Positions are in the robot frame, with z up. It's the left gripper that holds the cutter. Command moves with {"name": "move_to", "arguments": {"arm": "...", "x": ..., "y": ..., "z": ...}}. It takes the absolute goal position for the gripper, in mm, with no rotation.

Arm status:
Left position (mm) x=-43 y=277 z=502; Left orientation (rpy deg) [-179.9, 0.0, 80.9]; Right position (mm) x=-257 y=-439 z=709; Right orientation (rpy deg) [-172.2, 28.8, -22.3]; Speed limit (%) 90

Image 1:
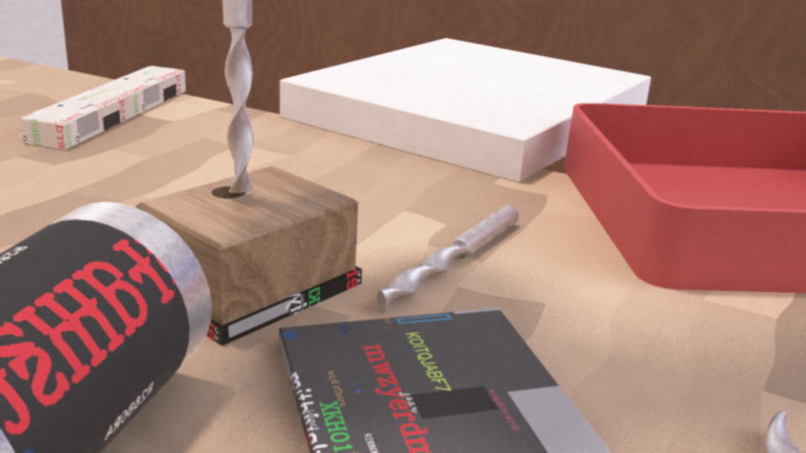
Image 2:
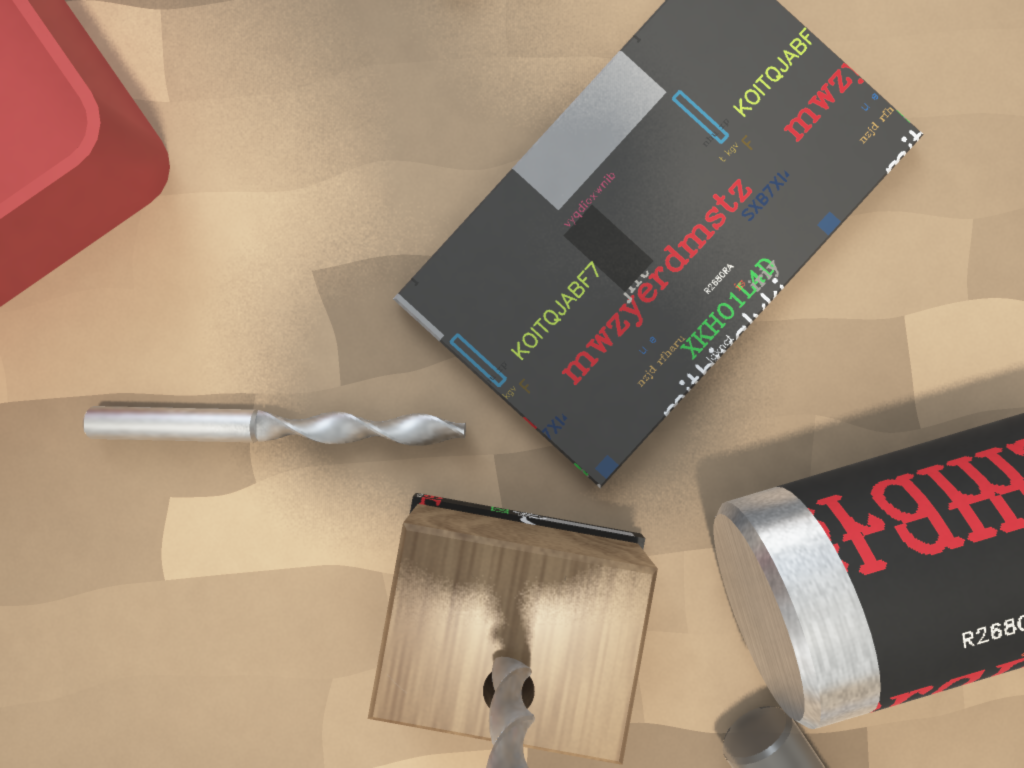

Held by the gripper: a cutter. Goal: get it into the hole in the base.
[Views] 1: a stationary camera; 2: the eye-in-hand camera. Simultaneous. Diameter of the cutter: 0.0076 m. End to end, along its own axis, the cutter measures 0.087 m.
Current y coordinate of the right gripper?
-439
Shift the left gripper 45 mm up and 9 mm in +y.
{"name": "move_to", "arguments": {"arm": "left", "x": -43, "y": 286, "z": 547}}
